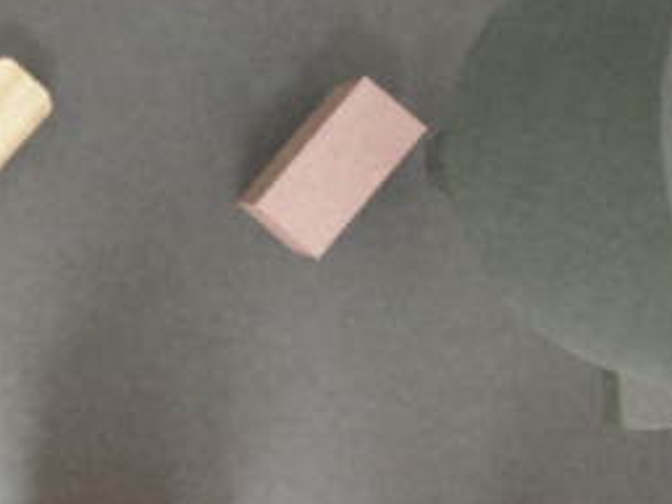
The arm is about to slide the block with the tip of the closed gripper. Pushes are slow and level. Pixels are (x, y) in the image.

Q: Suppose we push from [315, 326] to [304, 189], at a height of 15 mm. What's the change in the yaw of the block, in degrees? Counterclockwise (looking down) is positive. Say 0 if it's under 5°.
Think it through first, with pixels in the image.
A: In the image, it goes mostly up.
The center of mass is at [326, 167].
The push's line passes left of the center of mass.
Pushing up, left of the center of mass, turns it clockwise.
Answer: -23
